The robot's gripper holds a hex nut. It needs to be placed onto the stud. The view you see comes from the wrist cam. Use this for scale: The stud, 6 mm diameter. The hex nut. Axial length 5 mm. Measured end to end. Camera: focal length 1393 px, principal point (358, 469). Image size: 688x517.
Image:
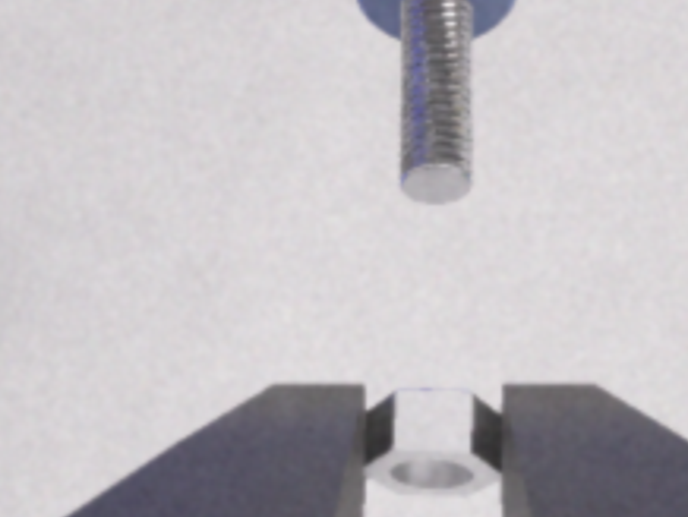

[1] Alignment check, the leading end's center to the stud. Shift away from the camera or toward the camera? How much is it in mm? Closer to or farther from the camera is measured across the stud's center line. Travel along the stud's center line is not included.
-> toward, 2.7 mm
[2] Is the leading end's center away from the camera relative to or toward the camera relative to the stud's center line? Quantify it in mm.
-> away, 2.7 mm
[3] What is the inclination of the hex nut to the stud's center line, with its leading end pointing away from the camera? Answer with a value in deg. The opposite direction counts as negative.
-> 1
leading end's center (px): (434, 412)
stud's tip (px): (435, 187)
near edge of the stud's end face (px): (435, 167)
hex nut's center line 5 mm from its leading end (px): (431, 473)
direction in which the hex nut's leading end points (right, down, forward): [0.06, -0.93, 0.35]
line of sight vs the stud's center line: 59°
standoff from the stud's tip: 18.2 mm
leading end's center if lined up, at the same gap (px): (435, 399)
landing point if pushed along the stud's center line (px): (435, 204)
